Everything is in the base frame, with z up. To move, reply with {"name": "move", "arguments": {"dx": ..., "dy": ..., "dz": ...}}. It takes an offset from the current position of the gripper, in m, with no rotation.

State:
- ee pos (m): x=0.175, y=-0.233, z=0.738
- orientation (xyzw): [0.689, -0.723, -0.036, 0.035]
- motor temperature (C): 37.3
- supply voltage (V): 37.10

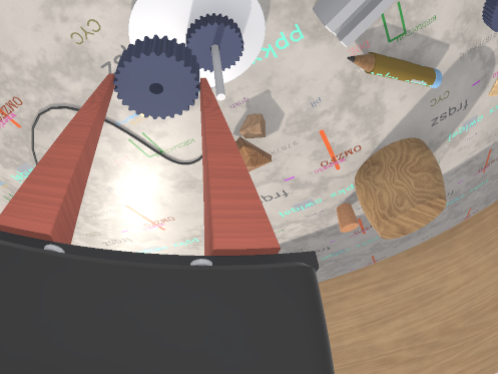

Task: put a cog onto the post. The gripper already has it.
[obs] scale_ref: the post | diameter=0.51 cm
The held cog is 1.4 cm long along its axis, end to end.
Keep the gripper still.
{"name": "move", "arguments": {"dx": 0.000, "dy": 0.000, "dz": 0.000}}

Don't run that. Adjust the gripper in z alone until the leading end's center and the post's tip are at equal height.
{"name": "move", "arguments": {"dx": 0.000, "dy": 0.000, "dz": -0.006}}
